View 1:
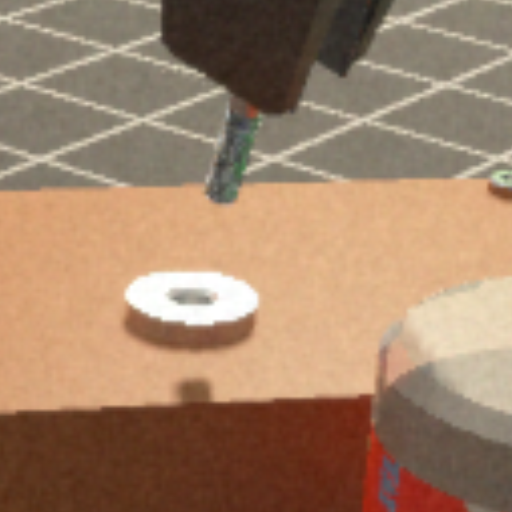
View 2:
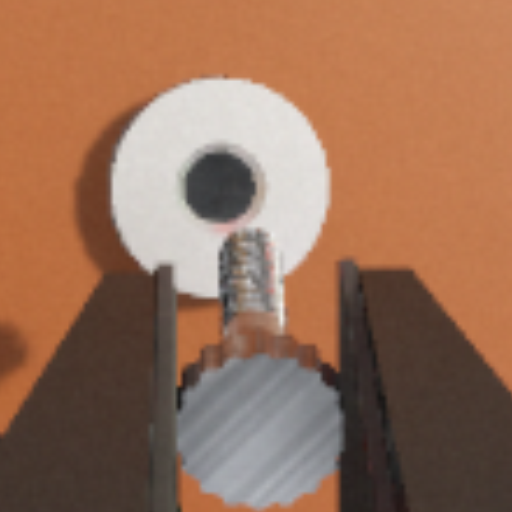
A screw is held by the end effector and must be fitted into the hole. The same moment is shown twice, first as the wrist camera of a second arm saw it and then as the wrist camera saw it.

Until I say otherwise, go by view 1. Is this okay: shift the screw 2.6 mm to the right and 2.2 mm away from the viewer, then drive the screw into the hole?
No. That move goes the wrong way. Swing the screw's rear end 11° to the left and 18° away from the viewer, pivoting on its tip. Shift the screw 2.6 mm to the left and 2.2 mm away from the viewer. Then slide it straight in.
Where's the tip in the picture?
(220, 195)
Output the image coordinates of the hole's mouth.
(192, 296)
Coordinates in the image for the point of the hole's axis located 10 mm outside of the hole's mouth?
(196, 214)
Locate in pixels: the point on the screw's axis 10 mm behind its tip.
(241, 124)
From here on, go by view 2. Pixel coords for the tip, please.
(249, 254)
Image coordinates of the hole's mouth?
(221, 188)
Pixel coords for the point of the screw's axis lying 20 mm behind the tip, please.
(258, 396)
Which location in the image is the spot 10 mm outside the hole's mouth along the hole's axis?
(246, 197)
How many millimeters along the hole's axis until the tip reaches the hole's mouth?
13.3 mm
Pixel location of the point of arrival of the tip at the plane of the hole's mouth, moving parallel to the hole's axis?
(215, 237)
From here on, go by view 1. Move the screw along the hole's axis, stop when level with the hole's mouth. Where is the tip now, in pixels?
(214, 305)
